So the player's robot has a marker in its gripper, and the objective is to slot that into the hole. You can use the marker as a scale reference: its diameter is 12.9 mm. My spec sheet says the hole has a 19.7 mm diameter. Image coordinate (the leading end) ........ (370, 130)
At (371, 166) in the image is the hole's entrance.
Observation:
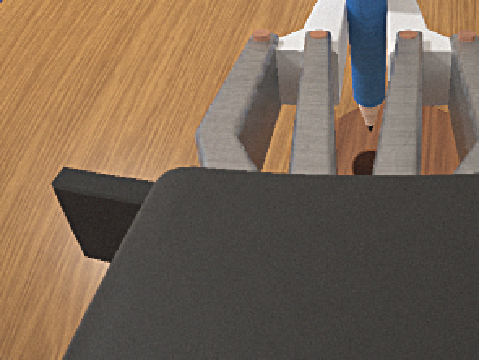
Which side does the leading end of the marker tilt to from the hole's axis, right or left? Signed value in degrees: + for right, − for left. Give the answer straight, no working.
0
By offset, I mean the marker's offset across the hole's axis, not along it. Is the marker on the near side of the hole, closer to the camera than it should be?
Yes
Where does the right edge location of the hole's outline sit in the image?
(390, 165)
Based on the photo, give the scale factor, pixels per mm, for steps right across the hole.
1.9
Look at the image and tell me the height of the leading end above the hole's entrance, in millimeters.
42.3 mm
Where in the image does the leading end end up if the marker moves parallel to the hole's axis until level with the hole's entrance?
(371, 170)
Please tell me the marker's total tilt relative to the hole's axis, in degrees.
0 deg
